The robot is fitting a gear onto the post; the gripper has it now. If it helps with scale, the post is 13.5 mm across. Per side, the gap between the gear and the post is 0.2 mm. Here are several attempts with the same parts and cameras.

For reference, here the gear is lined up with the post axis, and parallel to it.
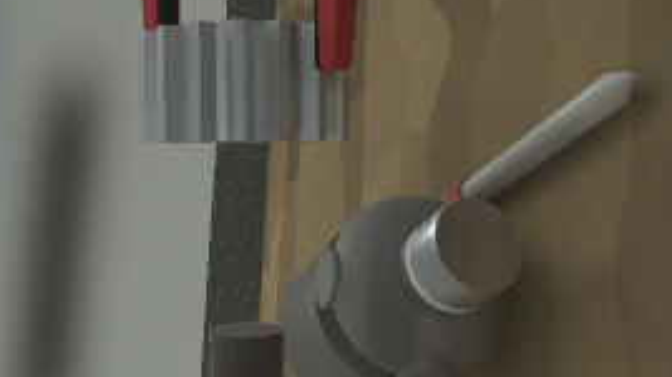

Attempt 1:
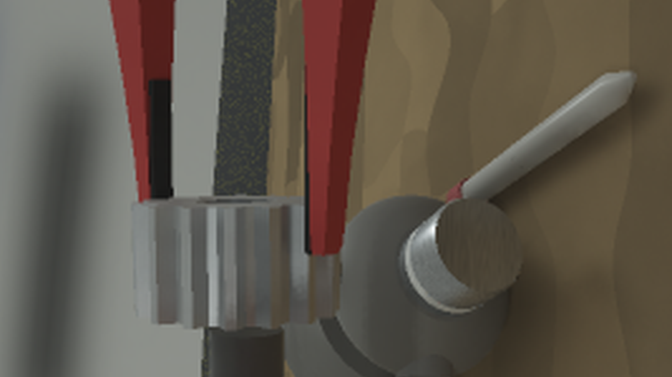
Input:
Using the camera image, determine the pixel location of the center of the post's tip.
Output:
(246, 329)
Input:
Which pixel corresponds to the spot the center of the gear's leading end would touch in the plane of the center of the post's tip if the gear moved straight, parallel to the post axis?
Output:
(237, 332)
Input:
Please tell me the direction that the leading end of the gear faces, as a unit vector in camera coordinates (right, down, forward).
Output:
[0.01, 0.96, 0.28]
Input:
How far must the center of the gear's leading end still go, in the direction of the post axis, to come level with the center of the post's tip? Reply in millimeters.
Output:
4.2 mm

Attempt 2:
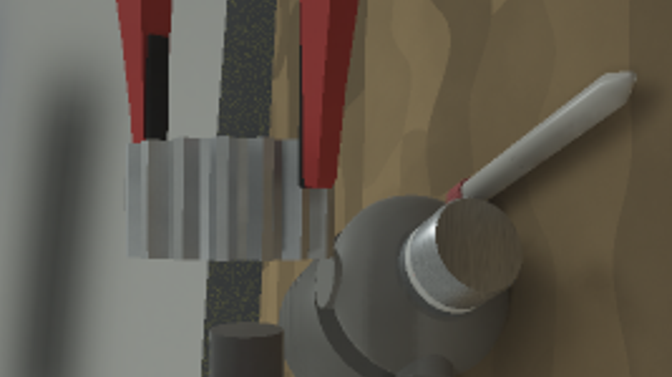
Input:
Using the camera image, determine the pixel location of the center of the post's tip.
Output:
(246, 329)
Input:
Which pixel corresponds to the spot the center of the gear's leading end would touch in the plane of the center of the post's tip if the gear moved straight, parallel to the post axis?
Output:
(230, 333)
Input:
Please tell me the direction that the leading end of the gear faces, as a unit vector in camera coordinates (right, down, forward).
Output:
[-0.01, 0.98, 0.21]
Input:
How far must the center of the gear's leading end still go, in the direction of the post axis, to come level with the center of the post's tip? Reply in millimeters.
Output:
13.9 mm

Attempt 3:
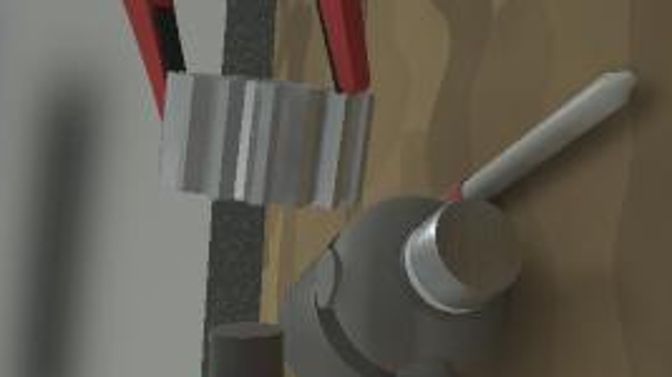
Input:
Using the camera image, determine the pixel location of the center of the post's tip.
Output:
(246, 329)
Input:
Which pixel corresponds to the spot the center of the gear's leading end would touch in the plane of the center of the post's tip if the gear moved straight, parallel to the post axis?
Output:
(260, 326)
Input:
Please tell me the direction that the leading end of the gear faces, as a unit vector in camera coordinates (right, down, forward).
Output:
[-0.11, 0.92, 0.38]
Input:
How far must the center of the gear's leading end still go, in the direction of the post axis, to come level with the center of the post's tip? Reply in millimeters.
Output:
25.4 mm

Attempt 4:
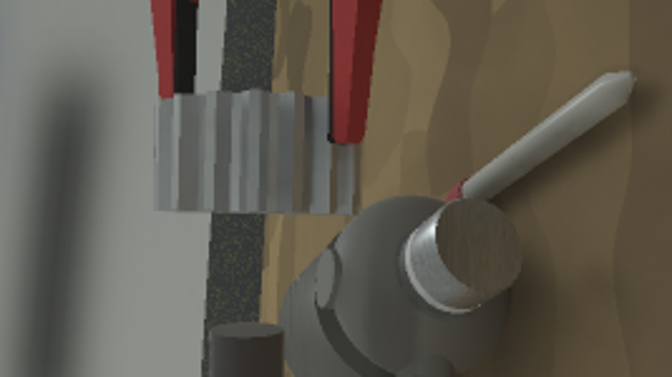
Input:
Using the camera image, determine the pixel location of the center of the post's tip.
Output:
(246, 329)
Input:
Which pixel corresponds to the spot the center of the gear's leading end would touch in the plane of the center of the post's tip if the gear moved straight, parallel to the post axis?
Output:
(256, 329)
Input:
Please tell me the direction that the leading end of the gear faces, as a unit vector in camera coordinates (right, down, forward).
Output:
[-0.02, 0.98, 0.20]
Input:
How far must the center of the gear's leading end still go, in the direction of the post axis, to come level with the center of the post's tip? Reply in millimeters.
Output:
21.2 mm

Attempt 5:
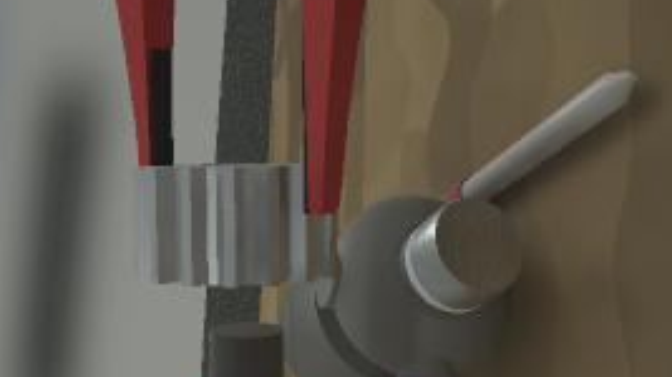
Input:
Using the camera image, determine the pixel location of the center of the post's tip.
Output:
(246, 329)
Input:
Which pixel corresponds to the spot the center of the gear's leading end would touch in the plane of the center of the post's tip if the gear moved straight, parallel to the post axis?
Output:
(236, 328)
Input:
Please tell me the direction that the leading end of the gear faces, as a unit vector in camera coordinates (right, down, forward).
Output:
[0.01, 0.96, 0.28]
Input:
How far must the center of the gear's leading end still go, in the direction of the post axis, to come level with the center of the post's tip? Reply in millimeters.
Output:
10.4 mm

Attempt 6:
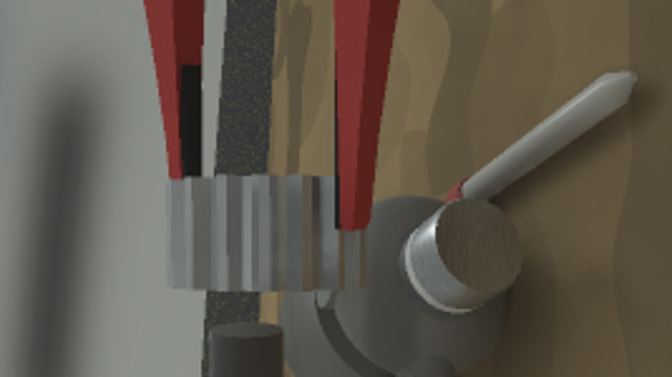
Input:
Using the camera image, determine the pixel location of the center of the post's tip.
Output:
(246, 329)
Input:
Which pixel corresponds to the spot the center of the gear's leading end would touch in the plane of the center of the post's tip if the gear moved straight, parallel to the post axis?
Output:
(266, 324)
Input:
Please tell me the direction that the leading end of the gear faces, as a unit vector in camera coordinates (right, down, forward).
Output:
[0.00, 0.98, 0.19]
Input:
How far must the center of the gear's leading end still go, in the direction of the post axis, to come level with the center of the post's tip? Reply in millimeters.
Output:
7.5 mm

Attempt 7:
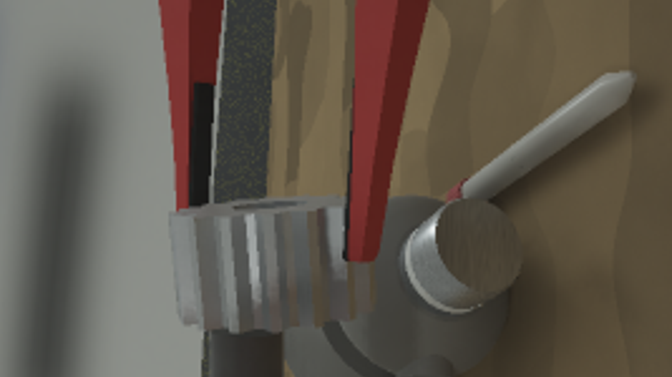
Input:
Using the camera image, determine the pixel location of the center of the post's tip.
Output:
(246, 329)
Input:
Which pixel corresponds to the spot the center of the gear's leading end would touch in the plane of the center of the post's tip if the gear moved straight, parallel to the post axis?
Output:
(277, 326)
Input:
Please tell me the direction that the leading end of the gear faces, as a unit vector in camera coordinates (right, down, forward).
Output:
[0.08, 0.95, 0.30]
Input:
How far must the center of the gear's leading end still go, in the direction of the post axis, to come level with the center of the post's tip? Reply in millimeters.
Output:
3.2 mm
